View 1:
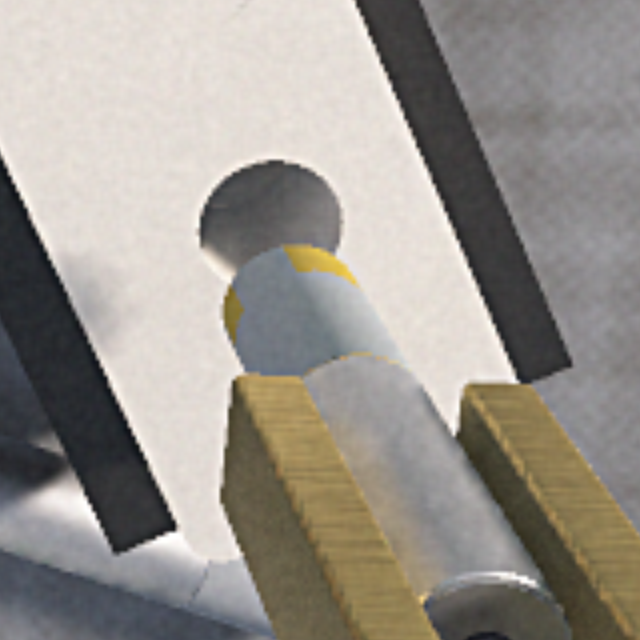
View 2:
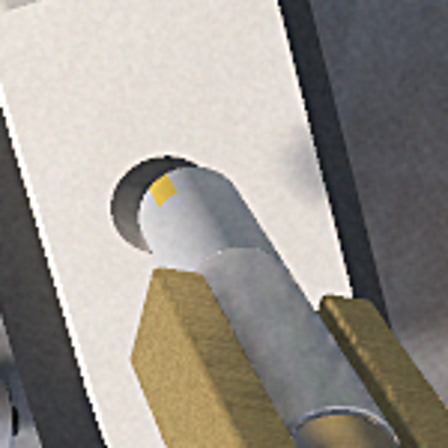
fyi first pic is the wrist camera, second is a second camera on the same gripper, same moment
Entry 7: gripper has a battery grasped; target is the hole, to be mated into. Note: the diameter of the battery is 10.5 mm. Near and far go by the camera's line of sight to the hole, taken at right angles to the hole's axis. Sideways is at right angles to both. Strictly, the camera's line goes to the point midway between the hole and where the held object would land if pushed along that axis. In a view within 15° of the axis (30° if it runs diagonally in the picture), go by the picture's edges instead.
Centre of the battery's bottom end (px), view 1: (290, 306)
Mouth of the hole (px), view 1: (270, 227)
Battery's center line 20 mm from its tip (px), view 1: (365, 442)
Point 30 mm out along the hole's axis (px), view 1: (381, 419)
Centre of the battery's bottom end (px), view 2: (190, 212)
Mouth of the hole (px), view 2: (164, 205)
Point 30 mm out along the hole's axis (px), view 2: (244, 354)
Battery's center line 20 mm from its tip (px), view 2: (246, 312)
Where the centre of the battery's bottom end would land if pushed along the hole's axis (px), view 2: (171, 180)
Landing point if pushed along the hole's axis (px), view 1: (265, 262)

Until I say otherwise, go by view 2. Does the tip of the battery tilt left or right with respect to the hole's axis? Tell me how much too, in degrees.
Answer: 0.0°

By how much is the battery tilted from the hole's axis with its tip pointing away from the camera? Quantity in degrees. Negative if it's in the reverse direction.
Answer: 0.0

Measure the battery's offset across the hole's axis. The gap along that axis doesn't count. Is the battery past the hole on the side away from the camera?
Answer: No

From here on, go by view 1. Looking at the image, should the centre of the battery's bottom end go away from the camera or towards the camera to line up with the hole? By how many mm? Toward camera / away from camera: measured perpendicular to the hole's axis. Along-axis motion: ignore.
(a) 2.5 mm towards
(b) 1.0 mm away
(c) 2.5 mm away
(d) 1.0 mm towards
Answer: a

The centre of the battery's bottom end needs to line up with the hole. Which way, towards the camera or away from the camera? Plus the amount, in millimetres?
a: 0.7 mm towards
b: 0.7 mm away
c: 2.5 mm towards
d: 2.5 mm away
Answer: c

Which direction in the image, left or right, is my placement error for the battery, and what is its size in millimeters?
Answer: Left, 1.7 mm

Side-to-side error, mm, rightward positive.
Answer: -1.7 mm
